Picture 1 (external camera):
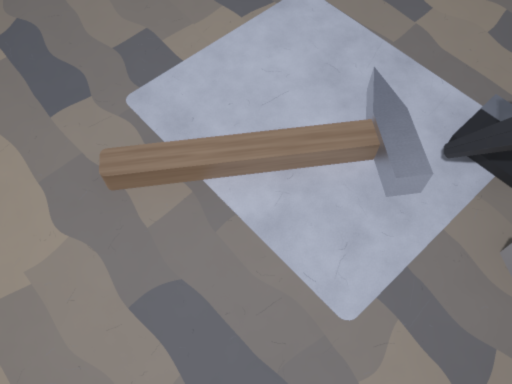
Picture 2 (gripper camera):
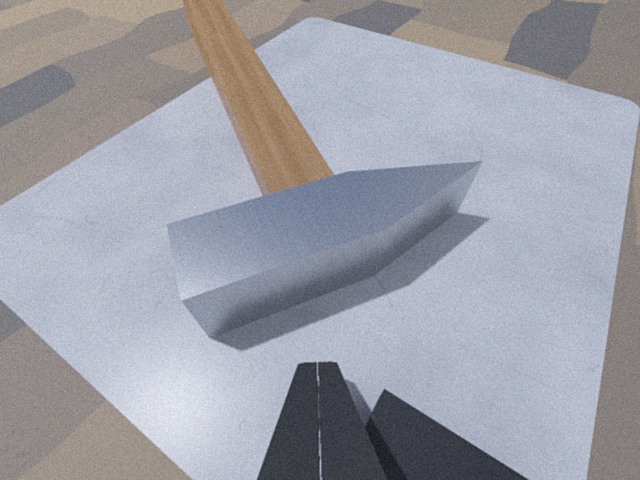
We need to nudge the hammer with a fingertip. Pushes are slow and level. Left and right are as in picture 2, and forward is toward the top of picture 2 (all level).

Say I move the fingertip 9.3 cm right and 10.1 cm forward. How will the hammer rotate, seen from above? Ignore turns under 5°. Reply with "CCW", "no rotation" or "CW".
no rotation

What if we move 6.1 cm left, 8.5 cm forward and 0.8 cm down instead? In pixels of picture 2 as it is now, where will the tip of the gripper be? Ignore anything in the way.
[194, 193]
